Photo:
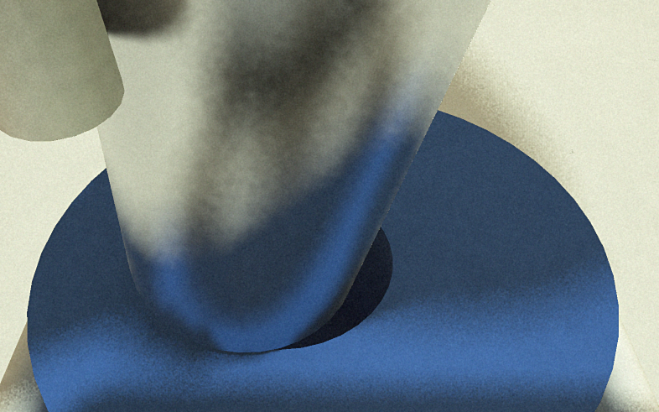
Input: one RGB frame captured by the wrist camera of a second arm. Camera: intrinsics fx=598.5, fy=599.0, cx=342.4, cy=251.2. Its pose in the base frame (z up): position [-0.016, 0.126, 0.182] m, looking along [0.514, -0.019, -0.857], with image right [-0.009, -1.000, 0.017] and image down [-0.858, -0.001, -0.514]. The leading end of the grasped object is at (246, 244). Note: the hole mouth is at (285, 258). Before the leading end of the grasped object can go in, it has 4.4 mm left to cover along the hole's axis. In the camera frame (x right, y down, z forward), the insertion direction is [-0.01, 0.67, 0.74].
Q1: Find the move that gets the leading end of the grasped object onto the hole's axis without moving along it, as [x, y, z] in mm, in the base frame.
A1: [1.8, -4.2, -0.4]
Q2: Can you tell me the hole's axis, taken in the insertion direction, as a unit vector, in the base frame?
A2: [-0.20, 0.00, -0.98]
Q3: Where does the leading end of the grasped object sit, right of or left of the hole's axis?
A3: left
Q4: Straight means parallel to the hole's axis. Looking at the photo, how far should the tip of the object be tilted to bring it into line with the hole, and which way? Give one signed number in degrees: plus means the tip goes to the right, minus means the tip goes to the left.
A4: 8°
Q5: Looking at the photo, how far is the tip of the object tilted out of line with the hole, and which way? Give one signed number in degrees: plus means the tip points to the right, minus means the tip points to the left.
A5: -8°
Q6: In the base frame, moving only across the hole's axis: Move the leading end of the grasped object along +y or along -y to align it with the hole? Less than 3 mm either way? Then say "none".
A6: -y
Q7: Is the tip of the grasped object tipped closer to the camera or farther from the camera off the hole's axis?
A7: farther
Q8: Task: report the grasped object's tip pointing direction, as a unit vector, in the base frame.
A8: [0.03, 0.18, -0.98]
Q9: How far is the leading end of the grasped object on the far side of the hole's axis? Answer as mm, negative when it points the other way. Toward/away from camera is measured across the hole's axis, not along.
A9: -1.2
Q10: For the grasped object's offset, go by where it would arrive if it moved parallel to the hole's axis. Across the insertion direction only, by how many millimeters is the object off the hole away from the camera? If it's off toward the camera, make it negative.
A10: -1.2 mm
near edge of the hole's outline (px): (298, 348)
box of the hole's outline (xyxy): [175, 187, 392, 348]
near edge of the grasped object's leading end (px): (252, 352)
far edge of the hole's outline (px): (274, 187)
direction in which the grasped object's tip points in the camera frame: [-0.20, 0.48, 0.85]
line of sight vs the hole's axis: 42°
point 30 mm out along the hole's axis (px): (265, 30)
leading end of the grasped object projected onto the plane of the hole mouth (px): (250, 269)
